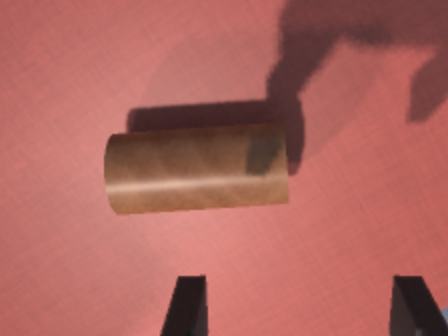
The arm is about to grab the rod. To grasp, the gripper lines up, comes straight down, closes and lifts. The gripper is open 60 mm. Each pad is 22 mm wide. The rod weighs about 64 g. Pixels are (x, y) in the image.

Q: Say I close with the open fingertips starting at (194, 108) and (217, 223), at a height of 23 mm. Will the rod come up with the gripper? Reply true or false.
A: true
